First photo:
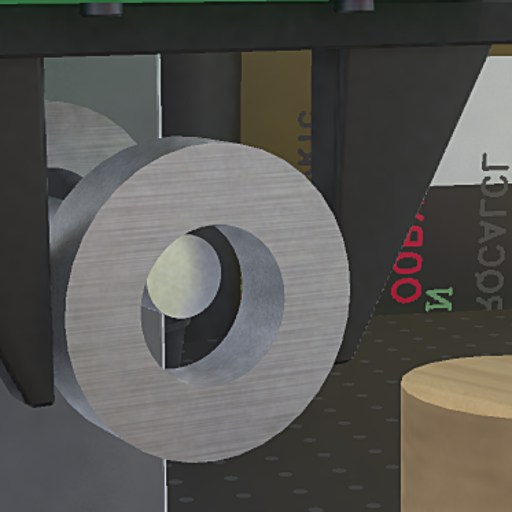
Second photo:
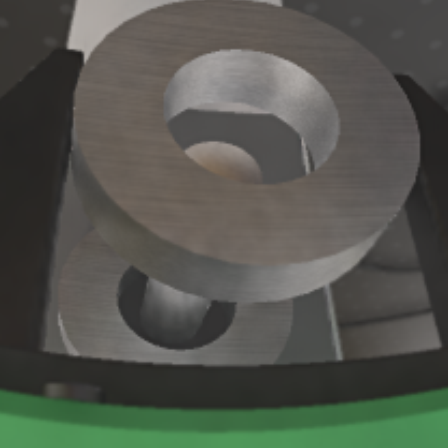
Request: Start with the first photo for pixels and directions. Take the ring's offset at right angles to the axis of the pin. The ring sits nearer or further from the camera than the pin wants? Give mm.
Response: Nearer, 1.2 mm.
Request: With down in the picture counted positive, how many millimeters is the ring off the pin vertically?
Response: 2.4 mm
